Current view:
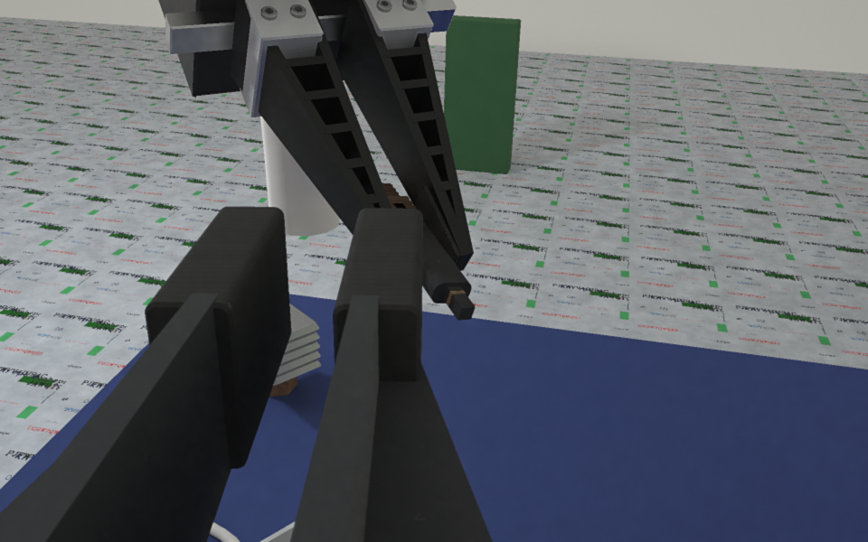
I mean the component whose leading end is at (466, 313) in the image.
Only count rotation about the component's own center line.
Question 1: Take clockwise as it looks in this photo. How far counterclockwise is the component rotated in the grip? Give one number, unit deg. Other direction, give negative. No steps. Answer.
-10
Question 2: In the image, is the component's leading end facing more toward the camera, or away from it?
Toward
